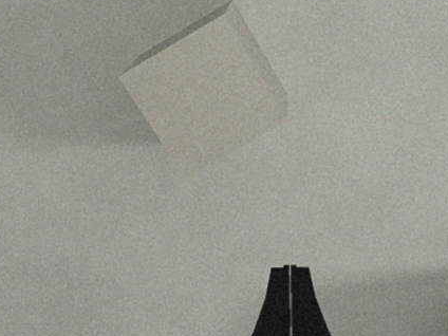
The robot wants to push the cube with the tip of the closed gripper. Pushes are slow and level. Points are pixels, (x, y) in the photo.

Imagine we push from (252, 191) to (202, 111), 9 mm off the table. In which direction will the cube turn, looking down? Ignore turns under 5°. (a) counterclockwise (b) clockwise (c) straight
b
